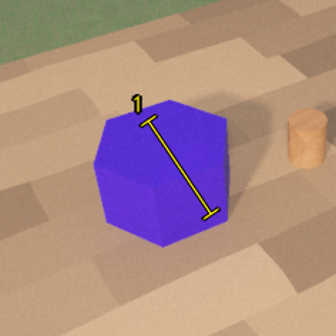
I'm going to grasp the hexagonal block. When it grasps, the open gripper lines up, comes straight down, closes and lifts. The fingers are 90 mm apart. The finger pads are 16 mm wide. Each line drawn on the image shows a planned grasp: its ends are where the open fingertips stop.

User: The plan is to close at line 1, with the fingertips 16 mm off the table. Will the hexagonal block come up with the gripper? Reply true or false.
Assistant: true
